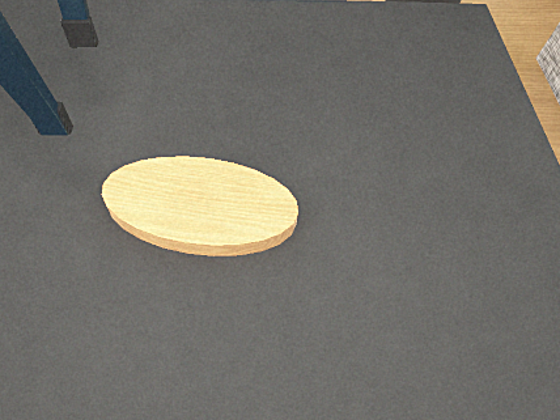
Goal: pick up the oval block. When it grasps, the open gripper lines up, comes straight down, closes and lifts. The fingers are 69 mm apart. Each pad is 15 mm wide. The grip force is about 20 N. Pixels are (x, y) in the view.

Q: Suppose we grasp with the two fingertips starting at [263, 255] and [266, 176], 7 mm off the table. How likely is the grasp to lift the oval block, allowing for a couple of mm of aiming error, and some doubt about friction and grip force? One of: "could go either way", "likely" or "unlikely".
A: could go either way
